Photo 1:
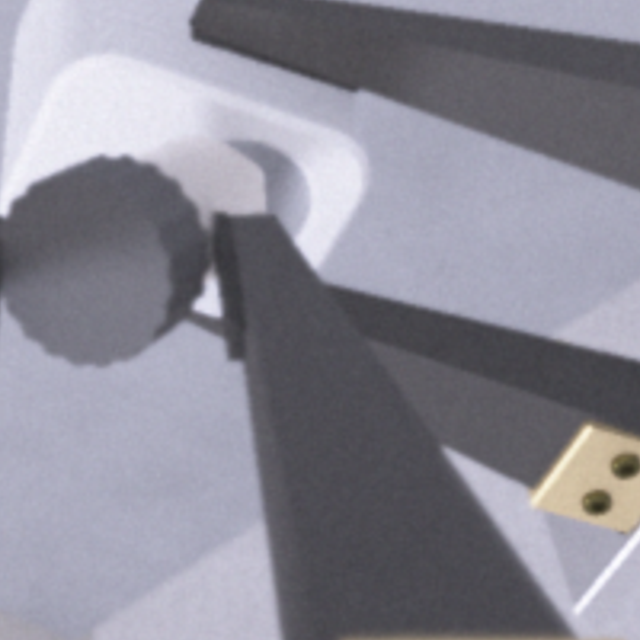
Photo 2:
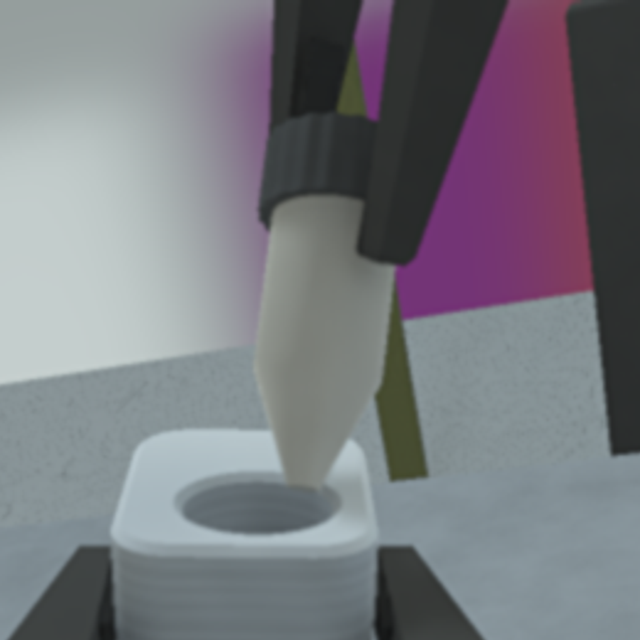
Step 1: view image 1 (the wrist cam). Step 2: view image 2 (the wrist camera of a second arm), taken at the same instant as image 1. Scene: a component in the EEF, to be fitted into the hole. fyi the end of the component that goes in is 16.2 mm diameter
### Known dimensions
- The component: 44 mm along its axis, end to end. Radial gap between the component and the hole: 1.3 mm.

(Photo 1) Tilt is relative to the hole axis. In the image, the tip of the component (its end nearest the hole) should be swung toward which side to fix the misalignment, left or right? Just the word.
left
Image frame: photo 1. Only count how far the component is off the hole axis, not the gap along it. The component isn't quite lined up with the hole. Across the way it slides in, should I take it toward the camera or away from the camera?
away
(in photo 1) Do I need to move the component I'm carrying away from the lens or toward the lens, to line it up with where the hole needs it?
I need to move it away from the lens.
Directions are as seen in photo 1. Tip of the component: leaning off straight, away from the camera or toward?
Away
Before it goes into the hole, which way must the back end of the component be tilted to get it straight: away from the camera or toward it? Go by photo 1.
The back end must be tilted 23.7° away from the camera.
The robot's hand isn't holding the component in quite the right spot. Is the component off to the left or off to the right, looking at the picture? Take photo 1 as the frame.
It's off to the right.
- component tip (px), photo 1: (248, 177)
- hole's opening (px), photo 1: (237, 209)
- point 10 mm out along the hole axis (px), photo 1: (242, 257)
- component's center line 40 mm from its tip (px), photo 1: (97, 261)
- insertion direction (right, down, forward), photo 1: [0.03, -0.58, 0.81]
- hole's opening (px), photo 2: (257, 501)
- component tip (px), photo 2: (302, 488)
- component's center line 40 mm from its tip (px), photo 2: (340, 181)
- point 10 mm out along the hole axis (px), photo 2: (257, 423)
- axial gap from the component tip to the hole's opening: 1 mm
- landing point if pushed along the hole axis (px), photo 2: (302, 497)
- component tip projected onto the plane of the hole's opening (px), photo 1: (247, 172)
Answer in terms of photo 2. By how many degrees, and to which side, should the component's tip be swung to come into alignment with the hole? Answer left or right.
6.3 degrees, right
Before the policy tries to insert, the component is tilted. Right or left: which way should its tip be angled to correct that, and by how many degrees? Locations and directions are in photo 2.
Right, 6.3 degrees
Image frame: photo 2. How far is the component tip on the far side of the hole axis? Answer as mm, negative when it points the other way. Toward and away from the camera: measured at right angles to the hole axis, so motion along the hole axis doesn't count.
1
